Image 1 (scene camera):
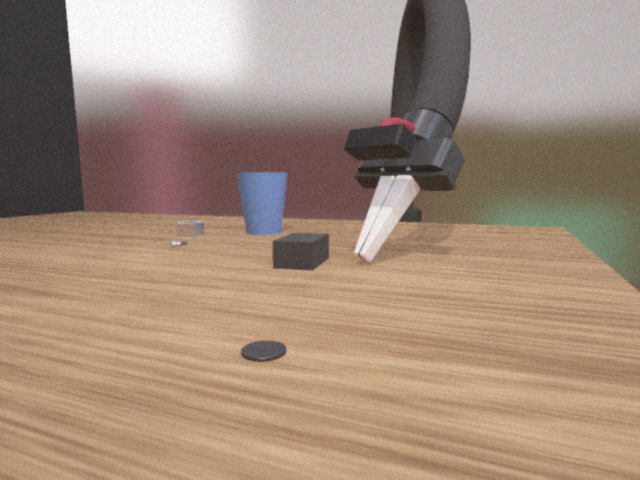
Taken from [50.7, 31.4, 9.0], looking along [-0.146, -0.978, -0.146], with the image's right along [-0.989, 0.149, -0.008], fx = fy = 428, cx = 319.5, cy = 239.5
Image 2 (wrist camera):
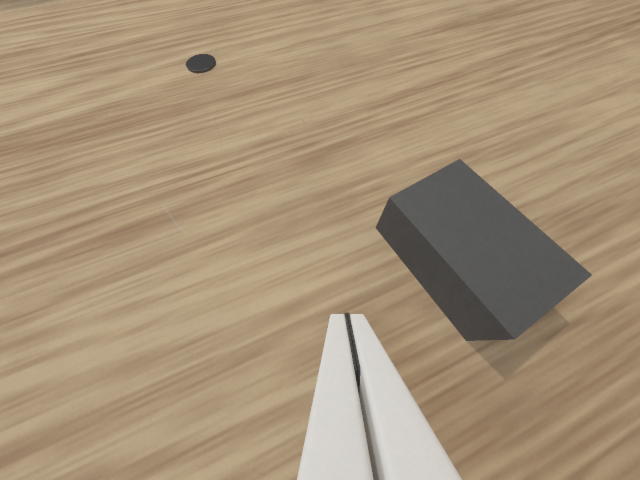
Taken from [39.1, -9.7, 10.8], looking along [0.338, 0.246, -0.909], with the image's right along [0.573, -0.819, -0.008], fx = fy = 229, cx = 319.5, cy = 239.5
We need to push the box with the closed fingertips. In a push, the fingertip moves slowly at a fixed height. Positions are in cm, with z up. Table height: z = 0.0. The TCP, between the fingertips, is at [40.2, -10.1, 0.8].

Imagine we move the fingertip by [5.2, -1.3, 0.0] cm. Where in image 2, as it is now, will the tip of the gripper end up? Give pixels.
[428, 248]

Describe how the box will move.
It slides, and turns clockwise by about 20° (seen from above).

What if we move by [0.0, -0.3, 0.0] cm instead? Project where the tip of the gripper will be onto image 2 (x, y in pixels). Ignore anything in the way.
[353, 332]

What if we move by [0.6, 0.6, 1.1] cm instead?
[343, 302]
